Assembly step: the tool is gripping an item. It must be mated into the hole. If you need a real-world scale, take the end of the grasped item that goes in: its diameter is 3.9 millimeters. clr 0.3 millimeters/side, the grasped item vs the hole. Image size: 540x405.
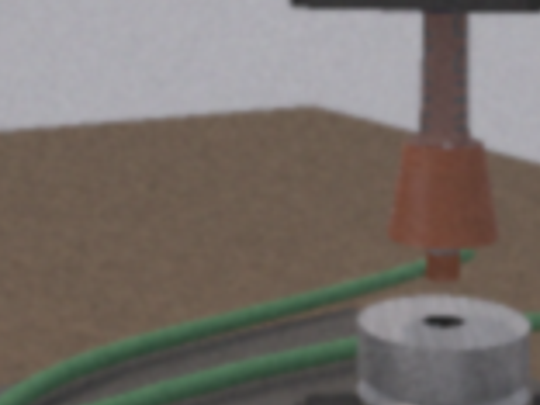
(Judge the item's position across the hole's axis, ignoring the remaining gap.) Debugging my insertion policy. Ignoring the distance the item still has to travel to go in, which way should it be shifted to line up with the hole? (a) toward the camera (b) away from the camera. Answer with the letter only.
a
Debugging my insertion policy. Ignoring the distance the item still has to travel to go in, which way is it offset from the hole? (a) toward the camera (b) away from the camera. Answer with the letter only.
b
